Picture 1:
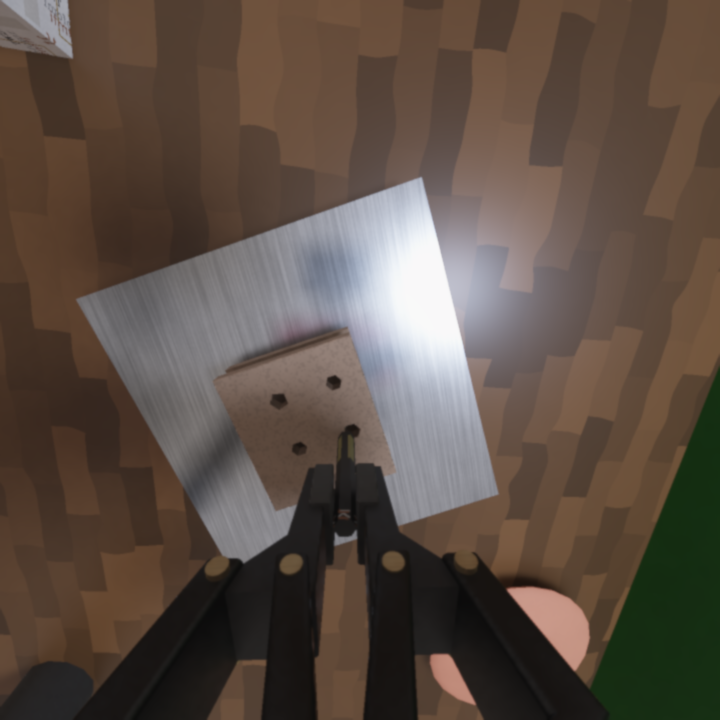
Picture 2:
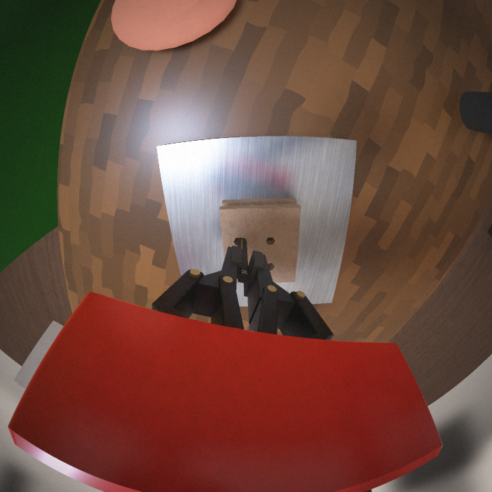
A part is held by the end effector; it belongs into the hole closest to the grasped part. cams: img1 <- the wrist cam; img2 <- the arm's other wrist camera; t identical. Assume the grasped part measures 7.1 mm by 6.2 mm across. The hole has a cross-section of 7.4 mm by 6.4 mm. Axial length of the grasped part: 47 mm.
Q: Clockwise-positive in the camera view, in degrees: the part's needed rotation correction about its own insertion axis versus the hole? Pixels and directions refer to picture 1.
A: -18°
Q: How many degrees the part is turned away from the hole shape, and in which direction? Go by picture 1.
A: 18° clockwise
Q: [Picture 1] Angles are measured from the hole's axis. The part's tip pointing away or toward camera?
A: toward
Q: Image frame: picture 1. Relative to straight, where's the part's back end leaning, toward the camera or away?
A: It's leaning away from the camera.
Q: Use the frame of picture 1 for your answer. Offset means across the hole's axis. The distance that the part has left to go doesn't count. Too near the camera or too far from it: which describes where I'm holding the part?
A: Too far from it.
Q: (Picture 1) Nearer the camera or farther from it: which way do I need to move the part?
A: Nearer the camera.
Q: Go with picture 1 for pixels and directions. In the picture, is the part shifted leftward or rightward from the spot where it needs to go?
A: It's shifted leftward.
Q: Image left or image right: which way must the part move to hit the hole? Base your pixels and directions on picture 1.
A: Image right
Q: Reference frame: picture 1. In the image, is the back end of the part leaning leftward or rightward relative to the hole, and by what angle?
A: Leftward, 2°
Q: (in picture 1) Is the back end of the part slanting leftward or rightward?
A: It slants leftward.
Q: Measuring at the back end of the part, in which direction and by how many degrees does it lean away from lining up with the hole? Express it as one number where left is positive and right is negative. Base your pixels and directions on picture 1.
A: +2°
